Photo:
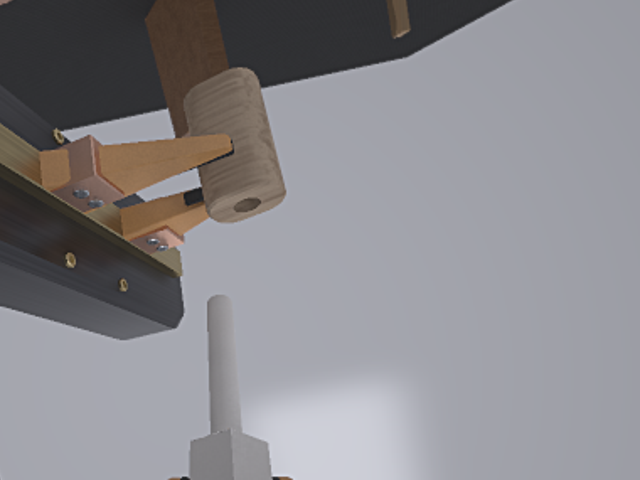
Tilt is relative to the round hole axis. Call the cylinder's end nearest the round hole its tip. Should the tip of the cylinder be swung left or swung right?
It should be swung left.

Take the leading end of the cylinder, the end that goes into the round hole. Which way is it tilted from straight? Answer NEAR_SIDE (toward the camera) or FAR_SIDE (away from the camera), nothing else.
FAR_SIDE

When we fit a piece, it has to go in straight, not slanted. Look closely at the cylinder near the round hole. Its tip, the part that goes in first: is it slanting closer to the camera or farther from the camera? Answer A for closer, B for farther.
B

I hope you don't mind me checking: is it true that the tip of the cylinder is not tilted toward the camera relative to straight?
Yes

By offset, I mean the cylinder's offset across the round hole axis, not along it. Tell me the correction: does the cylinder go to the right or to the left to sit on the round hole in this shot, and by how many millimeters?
To the right, 15.6 millimeters

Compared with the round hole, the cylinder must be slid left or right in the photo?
Right

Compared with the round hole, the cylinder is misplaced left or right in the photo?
Left

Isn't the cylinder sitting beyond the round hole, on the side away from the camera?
Yes
